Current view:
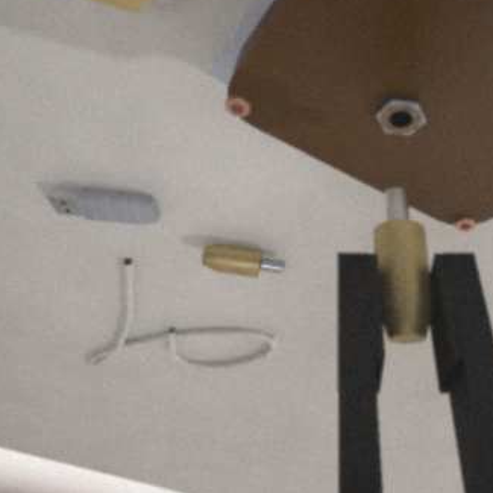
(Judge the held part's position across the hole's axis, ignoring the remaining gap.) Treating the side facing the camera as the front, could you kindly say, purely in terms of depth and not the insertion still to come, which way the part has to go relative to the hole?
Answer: Toward the front
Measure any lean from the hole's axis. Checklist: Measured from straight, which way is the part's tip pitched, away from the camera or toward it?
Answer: The tip is pitched 9° toward the camera.
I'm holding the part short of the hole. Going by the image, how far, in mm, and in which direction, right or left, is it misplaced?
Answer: 1 mm, left
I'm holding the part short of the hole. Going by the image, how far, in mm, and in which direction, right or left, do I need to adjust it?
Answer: 1 mm, right
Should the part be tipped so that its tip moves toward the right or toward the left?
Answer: Its tip should move toward the right.
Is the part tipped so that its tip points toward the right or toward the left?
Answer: Its tip points toward the left.
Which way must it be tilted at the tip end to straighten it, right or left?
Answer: right
